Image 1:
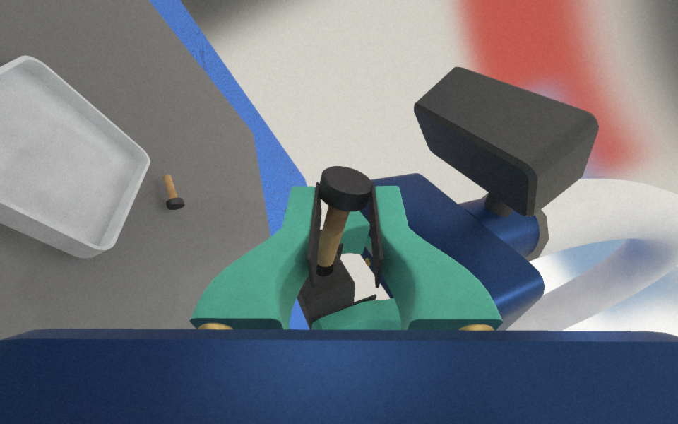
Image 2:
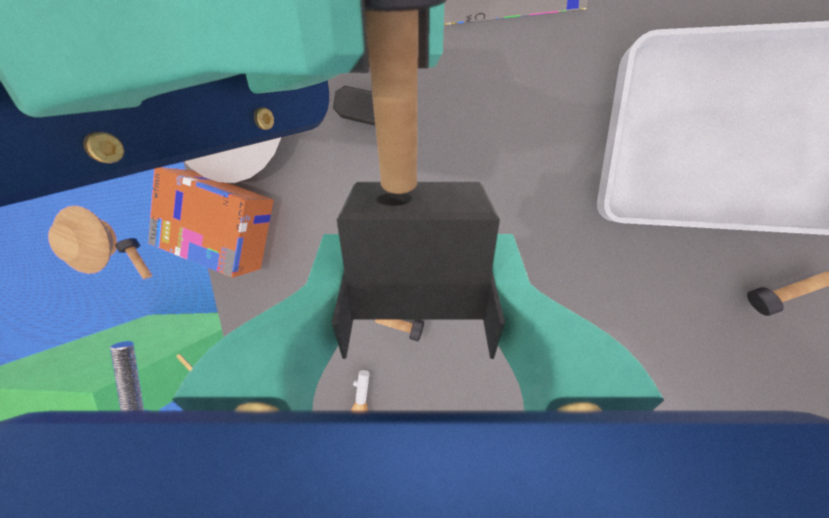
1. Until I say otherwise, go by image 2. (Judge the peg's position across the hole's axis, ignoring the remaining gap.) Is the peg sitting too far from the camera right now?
No

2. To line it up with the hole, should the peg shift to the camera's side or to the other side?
the other side

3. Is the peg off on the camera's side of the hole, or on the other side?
the camera's side

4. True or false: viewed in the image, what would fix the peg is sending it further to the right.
False

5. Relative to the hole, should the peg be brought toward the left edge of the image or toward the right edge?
It should be brought toward the left edge.

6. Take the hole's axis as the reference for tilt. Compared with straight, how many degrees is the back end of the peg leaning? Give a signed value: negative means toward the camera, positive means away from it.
-16°

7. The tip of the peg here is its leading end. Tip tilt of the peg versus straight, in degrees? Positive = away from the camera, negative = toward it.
+16°
